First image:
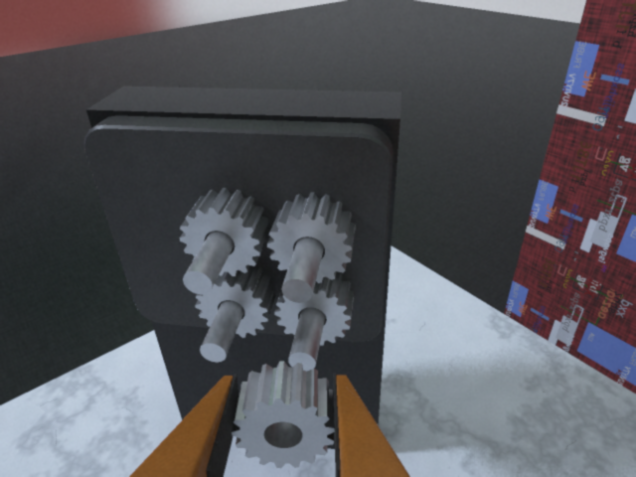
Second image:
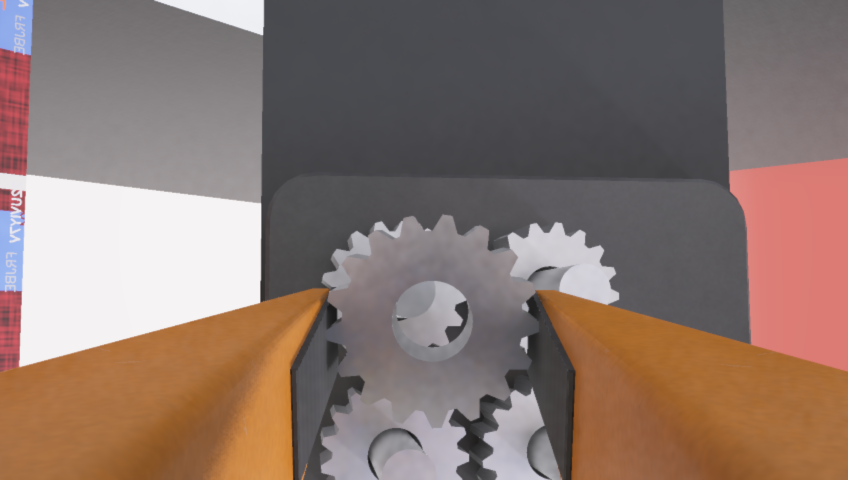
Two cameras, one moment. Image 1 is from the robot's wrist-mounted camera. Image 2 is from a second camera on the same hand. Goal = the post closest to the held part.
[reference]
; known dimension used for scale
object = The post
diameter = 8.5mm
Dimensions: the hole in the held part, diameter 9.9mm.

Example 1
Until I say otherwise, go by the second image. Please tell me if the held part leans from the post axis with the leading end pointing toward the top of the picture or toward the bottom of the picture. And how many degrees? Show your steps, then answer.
Leading end at (432, 311)
10 mm back along its center line: (432, 319)
If it were straight, that would be at (444, 311)
The difference has a component of 7.9 px toward the bottom of the picture
At about 8.04 px/mm, that's 7.9 / 8.04 = 1.0 mm
Its rear end leans asin(1.0 / 10) = 6° that way, so its leading end points toward the top of the picture
So: 6 degrees up
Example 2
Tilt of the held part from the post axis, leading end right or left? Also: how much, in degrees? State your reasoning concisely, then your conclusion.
Leading end at (432, 311)
10 mm back along its center line: (432, 319)
If it were straight, that would be at (444, 311)
The difference has a component of 11.9 px left
At about 7.9 px/mm, that's 11.9 / 7.9 = 1.5 mm
Its rear end leans asin(1.5 / 10) = 9° that way, so its leading end points right
So: 9 degrees right
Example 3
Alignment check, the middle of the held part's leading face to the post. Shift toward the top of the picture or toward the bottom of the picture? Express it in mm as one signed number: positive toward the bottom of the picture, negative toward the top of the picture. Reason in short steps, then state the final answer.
Leading end at (432, 311), post at (408, 290)
Gap along the axis ≈ 15.4 mm
Pushed straight on, it lands at (417, 311)
Its miss has a component of 21.3 px toward the bottom of the picture
Scale that way ≈ 6.47 px/mm
Offset = 21.3 / 6.47 = 3.3 mm
So: -3.3
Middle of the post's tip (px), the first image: (302, 362)
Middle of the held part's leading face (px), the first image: (286, 396)
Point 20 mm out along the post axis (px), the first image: (288, 418)
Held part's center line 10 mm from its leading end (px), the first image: (284, 426)
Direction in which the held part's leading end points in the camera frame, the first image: [0.01, -0.48, 0.87]
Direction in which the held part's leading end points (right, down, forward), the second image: [0.01, -0.01, 1.00]
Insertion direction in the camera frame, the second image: [-0.14, 0.09, 0.99]
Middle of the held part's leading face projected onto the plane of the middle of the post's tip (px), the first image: (297, 354)
